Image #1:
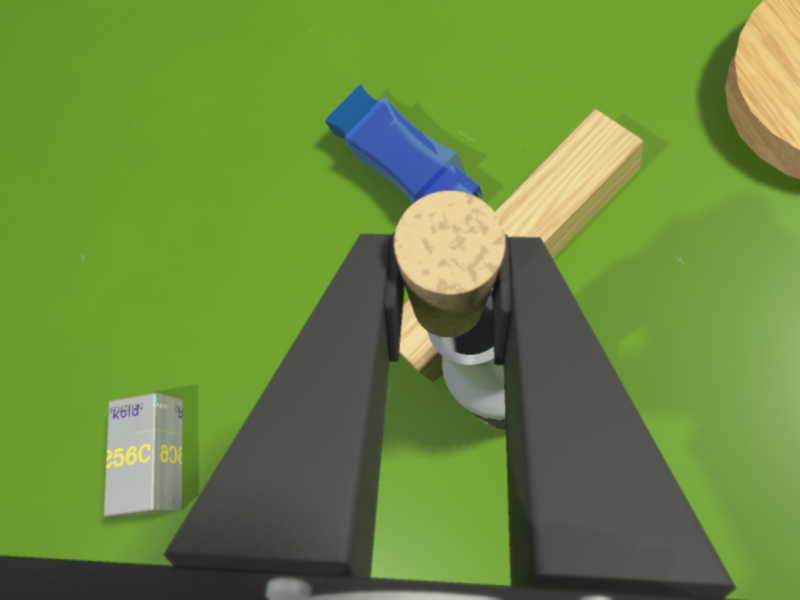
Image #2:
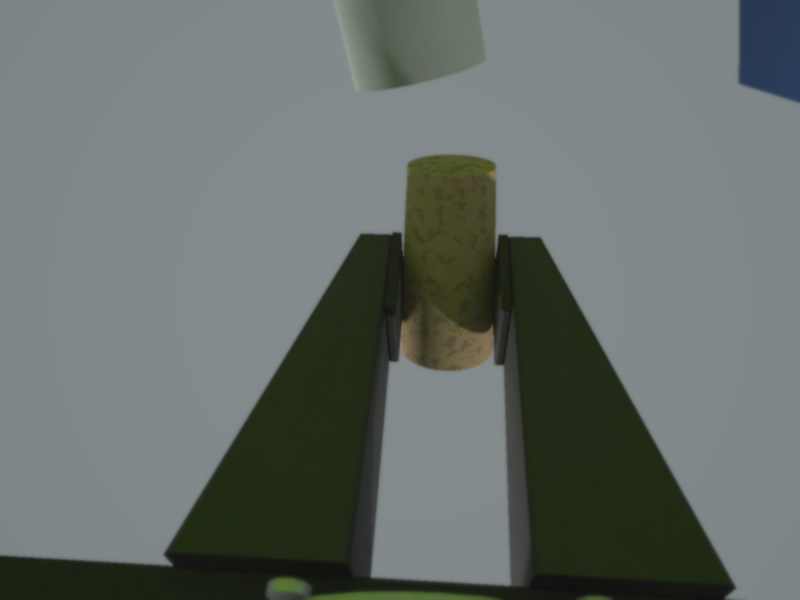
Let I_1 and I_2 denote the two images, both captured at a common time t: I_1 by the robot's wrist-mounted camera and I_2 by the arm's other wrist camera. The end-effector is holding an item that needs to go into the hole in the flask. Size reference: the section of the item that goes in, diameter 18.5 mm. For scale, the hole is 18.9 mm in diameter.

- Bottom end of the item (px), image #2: (451, 165)
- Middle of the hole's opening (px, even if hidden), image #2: (420, 73)
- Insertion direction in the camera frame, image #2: [-0.22, -0.88, -0.43]
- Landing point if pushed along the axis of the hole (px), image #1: (461, 322)
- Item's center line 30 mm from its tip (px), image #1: (449, 259)
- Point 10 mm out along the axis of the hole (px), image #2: (431, 129)
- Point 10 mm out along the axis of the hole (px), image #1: (463, 308)

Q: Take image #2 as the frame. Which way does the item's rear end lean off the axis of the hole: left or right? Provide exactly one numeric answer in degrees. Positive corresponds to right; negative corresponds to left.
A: -12

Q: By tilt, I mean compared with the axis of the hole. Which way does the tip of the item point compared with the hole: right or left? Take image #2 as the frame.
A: Right

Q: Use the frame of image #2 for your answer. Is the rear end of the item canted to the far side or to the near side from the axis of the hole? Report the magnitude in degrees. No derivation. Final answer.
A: 0°
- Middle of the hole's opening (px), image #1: (470, 319)
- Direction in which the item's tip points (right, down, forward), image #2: [-0.01, -0.90, -0.44]
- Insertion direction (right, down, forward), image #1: [0.27, 0.29, 0.92]
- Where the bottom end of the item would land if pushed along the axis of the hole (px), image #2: (433, 70)
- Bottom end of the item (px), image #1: (447, 303)

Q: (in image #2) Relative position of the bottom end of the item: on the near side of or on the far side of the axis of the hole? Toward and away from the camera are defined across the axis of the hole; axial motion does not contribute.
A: Near side

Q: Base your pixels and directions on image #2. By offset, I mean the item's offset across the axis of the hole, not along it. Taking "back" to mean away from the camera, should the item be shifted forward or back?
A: back
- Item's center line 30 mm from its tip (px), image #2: (447, 307)
